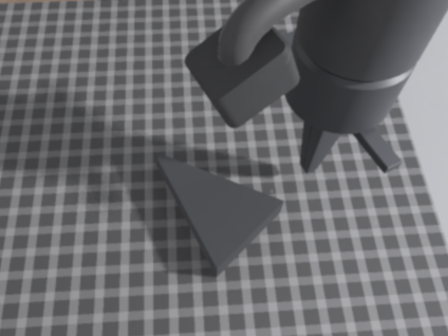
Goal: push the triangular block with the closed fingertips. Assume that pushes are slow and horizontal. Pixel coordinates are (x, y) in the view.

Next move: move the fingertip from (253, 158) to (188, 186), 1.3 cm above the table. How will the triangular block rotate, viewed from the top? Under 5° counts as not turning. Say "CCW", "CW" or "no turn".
CCW
